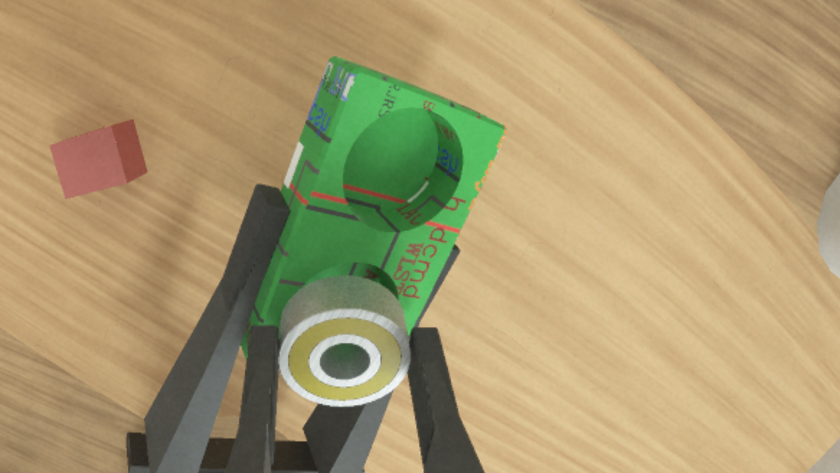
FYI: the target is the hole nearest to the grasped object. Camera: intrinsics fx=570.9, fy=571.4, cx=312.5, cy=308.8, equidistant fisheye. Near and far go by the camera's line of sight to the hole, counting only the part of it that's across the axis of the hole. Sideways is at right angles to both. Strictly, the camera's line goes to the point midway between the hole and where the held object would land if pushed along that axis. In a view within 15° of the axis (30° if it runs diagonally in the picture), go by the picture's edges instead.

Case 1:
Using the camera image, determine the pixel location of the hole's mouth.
[343, 315]
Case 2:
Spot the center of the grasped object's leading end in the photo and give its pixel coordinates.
[342, 327]
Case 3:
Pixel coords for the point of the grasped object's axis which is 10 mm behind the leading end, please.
[344, 347]
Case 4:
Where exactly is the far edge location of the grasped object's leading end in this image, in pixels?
[366, 367]
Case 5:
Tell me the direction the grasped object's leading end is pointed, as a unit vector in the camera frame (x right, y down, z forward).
[0.00, -0.62, 0.79]
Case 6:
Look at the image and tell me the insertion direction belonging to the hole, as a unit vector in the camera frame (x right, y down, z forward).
[-0.31, -0.55, 0.78]
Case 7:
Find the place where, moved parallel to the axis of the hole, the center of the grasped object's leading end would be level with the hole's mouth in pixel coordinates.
[335, 314]
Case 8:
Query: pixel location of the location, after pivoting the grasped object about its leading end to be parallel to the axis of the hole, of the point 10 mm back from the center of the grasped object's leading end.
[354, 345]
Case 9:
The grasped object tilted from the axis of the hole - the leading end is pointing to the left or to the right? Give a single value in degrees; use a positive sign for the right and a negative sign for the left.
17
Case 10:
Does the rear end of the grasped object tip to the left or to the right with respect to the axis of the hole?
left
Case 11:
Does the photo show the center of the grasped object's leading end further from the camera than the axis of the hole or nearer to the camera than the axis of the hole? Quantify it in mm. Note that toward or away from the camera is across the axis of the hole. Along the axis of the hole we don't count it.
2 mm nearer
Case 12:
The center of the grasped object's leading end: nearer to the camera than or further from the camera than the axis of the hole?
nearer
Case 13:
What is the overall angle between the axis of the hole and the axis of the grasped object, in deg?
18
